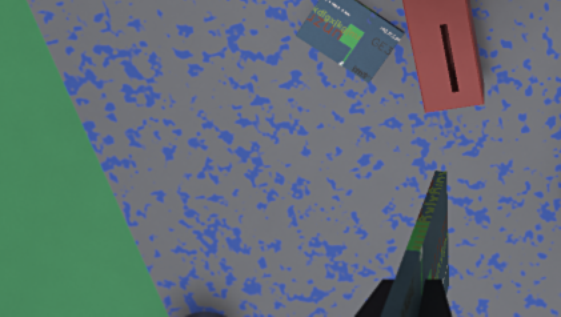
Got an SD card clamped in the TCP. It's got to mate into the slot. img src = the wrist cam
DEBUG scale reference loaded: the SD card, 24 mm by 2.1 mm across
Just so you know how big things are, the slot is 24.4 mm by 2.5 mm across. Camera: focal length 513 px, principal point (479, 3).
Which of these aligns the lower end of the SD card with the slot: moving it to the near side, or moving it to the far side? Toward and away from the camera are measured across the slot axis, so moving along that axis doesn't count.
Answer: near side

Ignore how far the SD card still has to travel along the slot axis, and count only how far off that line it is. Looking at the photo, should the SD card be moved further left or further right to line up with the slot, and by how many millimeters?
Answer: Further left, 4 mm

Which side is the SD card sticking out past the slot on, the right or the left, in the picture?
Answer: right

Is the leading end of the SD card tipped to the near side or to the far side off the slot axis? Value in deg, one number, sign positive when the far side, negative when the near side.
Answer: -2

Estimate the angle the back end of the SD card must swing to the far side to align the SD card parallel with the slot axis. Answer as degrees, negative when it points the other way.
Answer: -2

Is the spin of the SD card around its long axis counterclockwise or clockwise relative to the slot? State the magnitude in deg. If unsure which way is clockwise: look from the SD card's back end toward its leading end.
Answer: 9 degrees clockwise

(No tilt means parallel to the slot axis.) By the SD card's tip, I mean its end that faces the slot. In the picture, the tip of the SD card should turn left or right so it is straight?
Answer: left

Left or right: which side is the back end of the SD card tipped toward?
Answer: Left

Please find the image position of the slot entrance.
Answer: (449, 58)

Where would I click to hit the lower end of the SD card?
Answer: (442, 228)

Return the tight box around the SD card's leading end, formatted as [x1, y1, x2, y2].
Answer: [435, 170, 449, 284]

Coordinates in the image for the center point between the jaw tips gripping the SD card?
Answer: (413, 304)

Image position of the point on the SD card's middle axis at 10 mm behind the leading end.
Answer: (430, 269)

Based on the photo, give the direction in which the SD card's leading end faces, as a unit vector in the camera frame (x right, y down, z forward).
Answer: [0.13, -0.25, 0.96]

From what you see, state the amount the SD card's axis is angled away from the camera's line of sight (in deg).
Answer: 40

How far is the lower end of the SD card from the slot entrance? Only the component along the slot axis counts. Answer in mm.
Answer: 81 mm

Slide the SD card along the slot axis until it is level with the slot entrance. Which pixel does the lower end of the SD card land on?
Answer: (459, 68)

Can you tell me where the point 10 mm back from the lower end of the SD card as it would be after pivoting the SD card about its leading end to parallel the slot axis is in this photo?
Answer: (438, 269)
